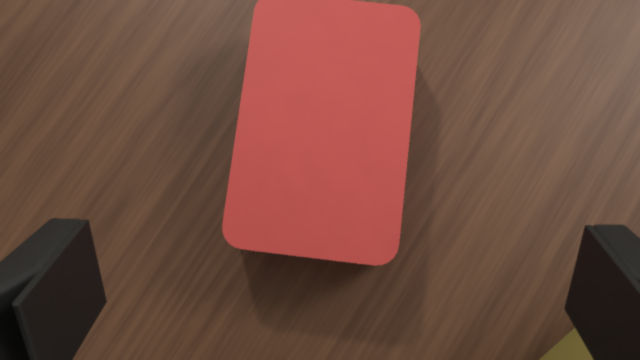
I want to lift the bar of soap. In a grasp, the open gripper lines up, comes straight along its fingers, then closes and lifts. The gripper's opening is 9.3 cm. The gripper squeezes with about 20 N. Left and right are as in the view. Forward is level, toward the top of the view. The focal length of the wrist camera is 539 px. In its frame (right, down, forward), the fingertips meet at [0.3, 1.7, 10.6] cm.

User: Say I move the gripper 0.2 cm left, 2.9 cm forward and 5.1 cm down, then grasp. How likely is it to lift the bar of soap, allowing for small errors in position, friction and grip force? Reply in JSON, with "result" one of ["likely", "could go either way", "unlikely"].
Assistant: {"result": "could go either way"}

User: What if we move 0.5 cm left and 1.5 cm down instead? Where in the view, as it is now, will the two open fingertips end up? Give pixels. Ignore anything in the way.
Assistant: [106, 261] and [520, 267]

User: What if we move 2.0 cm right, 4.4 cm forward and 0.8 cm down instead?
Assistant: [213, 65] and [633, 67]

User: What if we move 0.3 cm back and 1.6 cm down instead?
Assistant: [128, 275] and [542, 281]

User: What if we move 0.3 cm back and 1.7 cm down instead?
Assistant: [129, 276] and [541, 282]
